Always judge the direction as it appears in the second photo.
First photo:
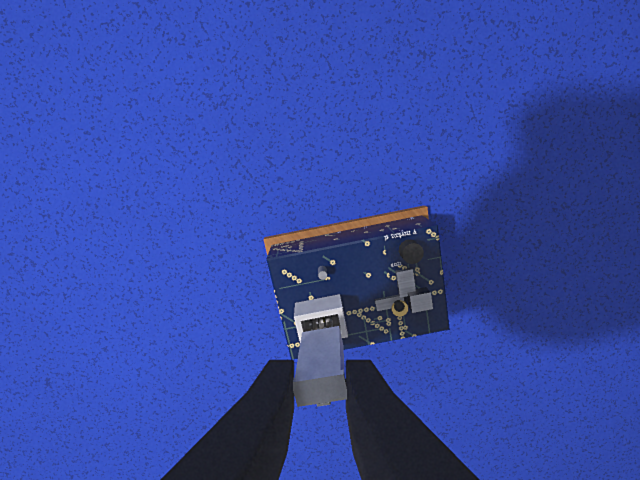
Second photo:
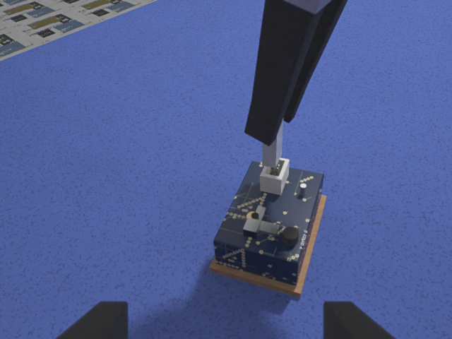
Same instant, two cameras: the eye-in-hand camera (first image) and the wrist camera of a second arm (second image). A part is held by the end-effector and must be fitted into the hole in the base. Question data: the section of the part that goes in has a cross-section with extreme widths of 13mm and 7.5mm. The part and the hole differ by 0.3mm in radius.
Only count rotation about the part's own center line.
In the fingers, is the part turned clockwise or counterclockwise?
Counterclockwise
